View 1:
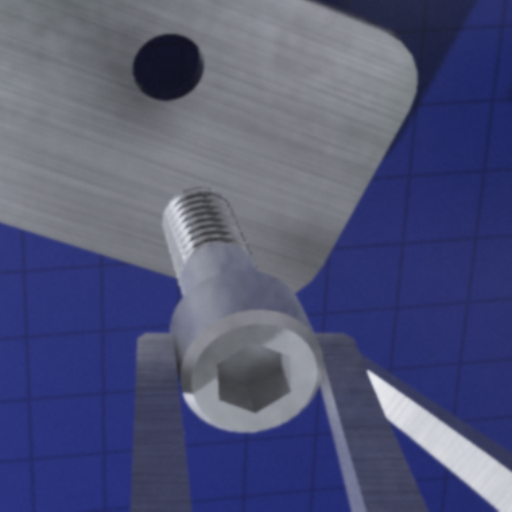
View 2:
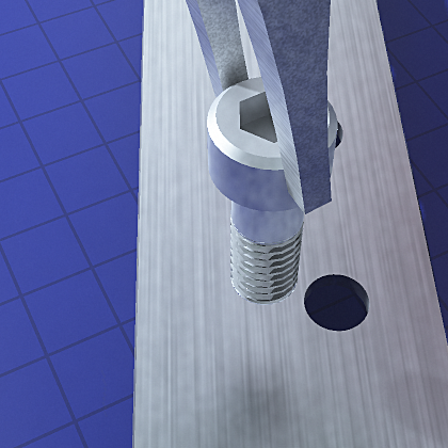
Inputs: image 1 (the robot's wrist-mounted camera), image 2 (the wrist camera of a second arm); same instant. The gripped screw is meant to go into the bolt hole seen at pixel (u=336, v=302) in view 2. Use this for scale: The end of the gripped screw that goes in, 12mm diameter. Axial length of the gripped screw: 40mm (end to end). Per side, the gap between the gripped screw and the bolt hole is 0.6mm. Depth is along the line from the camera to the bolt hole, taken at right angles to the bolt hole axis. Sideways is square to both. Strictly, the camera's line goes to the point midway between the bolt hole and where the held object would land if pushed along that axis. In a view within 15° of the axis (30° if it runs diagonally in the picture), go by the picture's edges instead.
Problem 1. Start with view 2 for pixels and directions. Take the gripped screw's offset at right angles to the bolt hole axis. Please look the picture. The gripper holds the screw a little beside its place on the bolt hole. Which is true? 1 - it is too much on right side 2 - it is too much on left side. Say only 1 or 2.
2
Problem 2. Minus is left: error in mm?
-14 mm
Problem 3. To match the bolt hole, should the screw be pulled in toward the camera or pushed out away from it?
Pushed out
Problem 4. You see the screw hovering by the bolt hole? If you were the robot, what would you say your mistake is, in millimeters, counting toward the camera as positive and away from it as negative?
+11 mm
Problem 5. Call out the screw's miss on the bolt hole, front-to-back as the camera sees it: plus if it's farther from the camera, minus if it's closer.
-11 mm
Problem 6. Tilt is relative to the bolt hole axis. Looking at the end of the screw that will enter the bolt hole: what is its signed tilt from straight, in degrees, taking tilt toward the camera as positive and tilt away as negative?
2°
